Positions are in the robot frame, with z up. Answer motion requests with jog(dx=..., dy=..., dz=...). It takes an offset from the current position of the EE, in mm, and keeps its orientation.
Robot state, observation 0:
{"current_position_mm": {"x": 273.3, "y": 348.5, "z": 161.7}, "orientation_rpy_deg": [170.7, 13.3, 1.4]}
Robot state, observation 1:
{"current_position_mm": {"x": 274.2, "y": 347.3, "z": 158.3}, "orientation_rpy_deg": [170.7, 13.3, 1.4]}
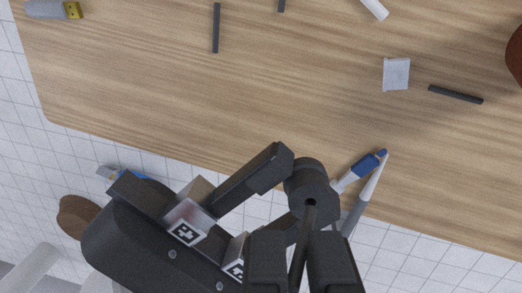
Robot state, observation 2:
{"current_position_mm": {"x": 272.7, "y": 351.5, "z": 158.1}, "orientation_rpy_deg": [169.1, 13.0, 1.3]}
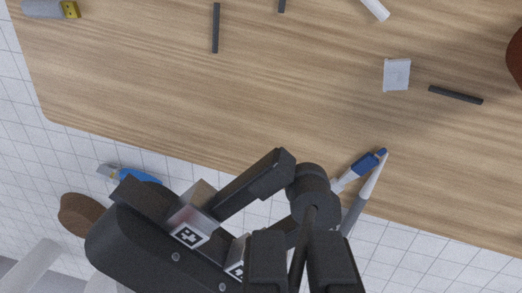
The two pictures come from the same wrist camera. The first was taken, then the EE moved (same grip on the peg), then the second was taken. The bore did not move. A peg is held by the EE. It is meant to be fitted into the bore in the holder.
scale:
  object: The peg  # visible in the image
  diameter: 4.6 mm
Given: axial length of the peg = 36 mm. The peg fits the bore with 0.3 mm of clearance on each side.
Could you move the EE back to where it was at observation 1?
jog(dx=1.5, dy=-4.2, dz=0.2)
